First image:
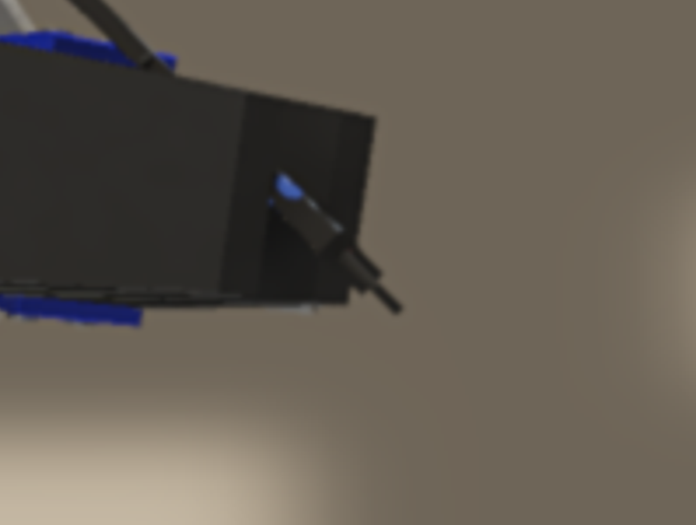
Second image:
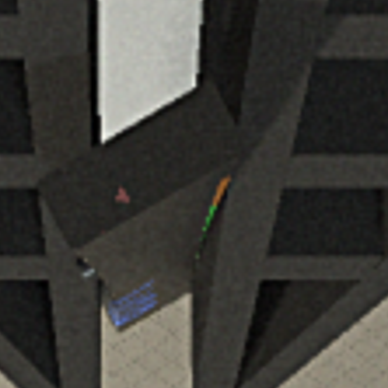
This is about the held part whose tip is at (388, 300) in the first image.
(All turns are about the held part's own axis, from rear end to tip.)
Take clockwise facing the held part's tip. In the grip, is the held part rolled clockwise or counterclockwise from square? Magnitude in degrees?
clockwise, 29°
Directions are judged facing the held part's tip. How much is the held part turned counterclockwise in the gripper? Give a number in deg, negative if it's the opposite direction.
-29
